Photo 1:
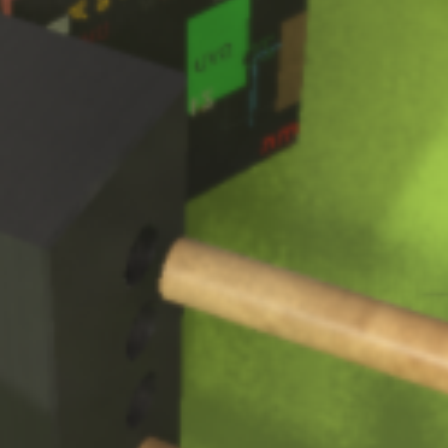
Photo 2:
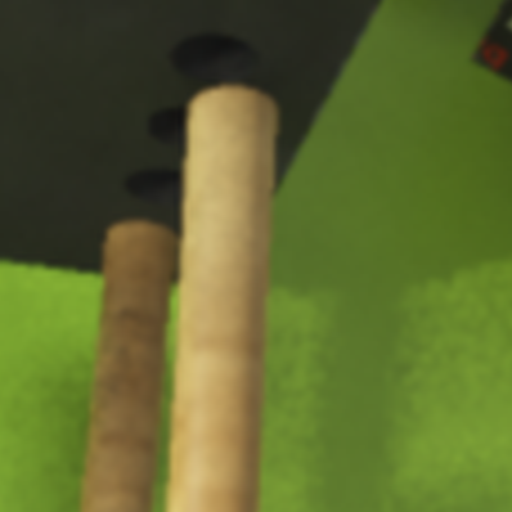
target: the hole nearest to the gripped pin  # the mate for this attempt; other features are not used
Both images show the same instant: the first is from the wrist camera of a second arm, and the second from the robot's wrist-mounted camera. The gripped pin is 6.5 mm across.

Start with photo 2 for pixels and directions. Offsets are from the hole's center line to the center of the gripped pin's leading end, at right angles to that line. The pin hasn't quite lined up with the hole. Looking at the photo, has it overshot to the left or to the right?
It has overshot to the right.
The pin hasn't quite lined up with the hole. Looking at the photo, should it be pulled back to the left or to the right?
It should be pulled back to the left.
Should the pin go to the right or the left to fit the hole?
It should go to the left.
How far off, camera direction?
2.8 mm too far from the camera.
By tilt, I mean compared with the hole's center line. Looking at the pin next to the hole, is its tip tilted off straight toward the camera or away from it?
Its tip is tilted off away from the camera.
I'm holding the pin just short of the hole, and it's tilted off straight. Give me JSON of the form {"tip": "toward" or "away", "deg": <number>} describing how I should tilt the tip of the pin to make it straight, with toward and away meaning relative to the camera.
{"tip": "toward", "deg": 2}
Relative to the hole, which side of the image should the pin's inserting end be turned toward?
Right
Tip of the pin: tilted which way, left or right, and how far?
2° to the left
